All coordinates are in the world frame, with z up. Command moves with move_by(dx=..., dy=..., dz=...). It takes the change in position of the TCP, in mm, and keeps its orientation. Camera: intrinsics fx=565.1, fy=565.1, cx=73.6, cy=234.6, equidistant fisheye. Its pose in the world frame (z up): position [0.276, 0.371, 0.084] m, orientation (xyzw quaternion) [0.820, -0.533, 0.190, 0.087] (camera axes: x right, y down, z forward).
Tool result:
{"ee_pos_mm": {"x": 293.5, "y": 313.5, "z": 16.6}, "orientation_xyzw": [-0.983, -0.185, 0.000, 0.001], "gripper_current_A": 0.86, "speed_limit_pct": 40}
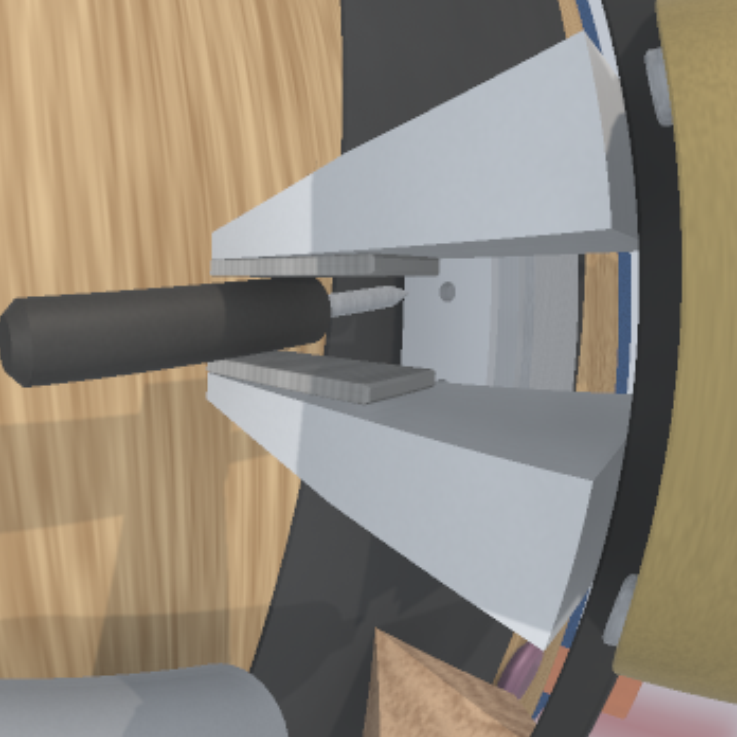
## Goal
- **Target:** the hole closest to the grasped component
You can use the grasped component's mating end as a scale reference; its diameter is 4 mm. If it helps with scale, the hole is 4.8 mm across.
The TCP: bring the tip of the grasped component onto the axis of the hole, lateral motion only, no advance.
move_by(dx=0.0, dy=0.0, dz=-5.4)
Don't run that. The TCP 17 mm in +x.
move_by(dx=17.0, dy=0.0, dz=0.0)
